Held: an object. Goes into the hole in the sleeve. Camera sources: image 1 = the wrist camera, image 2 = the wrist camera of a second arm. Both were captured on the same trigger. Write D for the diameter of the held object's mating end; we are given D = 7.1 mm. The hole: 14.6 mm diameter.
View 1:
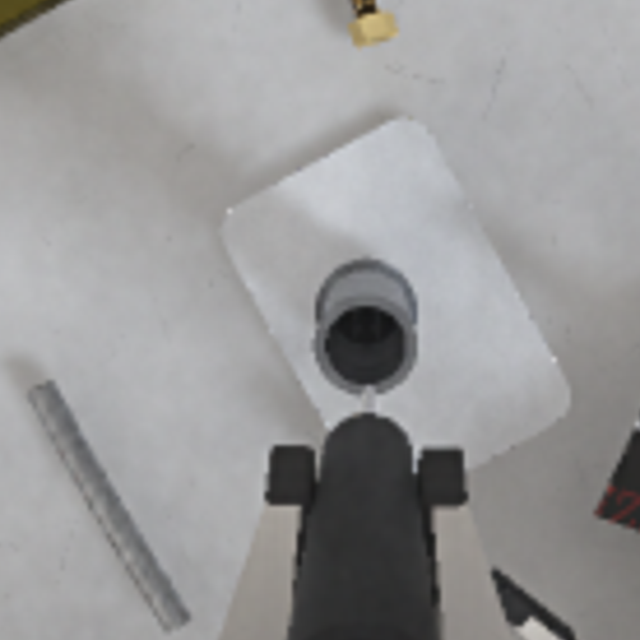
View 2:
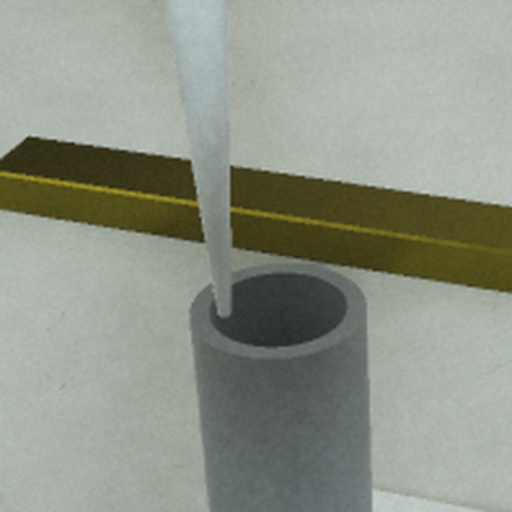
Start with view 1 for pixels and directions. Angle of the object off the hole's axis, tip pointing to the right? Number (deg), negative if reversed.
+0.4
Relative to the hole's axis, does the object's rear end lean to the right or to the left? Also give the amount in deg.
0.4° left
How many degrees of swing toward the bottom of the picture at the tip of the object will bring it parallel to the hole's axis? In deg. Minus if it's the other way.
0.0
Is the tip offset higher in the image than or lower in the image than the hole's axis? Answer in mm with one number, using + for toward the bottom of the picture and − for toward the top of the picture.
+7.3
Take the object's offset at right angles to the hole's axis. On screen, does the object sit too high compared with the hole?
No
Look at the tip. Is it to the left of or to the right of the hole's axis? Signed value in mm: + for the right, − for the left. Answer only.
+0.6
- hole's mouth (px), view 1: (366, 345)
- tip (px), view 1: (369, 388)
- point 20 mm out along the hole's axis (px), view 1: (365, 366)
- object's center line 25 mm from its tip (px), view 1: (368, 422)
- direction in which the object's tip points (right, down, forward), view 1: [-0.02, 0.08, 1.00]
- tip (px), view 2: (224, 313)
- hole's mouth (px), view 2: (278, 308)
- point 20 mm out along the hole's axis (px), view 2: (267, 136)
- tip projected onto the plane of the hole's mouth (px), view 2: (226, 337)
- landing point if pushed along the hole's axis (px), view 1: (369, 385)
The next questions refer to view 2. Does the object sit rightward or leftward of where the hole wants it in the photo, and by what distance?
Leftward, 5.5 mm
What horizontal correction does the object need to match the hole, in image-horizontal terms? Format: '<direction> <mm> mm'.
right 5.5 mm
